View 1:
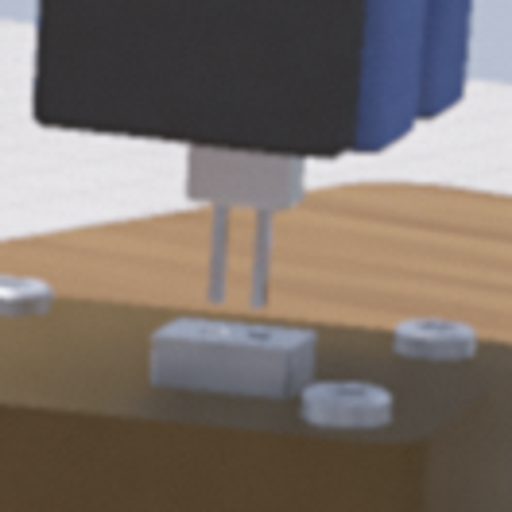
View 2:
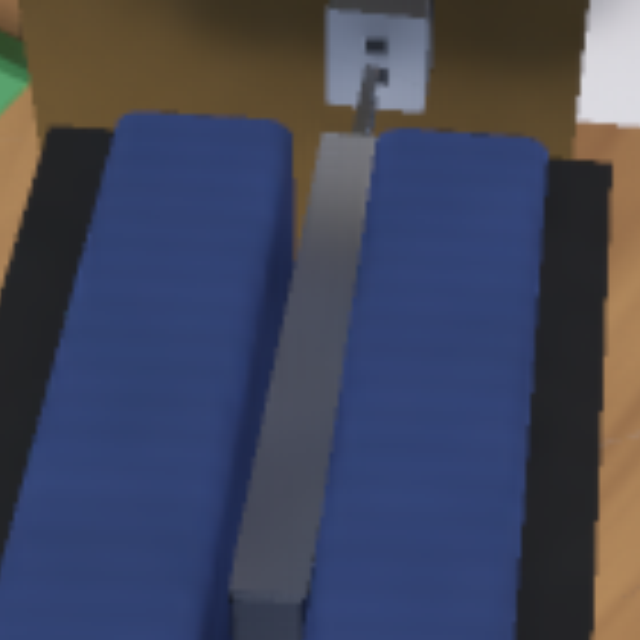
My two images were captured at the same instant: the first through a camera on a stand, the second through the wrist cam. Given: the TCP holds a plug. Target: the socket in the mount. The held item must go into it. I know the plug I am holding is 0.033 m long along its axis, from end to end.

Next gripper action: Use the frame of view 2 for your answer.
It's lined up and straight, so slide it straight in.
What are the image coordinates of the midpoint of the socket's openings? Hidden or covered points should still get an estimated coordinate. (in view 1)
[235, 333]
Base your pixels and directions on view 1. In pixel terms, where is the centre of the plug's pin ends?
[236, 304]
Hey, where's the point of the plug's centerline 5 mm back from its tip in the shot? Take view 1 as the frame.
[242, 219]
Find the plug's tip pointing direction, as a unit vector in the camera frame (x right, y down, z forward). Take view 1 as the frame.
[-0.08, 0.99, 0.11]
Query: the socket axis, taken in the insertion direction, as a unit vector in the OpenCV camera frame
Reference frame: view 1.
[-0.08, 0.99, 0.11]
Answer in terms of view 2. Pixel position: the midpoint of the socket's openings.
[375, 62]
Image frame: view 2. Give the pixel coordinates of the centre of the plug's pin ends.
[371, 84]
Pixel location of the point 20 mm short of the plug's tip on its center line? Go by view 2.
[314, 387]
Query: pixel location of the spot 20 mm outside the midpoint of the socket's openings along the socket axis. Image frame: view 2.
[319, 360]
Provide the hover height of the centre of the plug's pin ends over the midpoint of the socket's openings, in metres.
0.0017
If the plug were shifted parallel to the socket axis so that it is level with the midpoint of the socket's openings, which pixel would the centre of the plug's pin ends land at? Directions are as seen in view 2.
[375, 62]
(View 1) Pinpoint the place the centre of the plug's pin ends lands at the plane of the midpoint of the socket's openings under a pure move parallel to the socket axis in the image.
[235, 333]
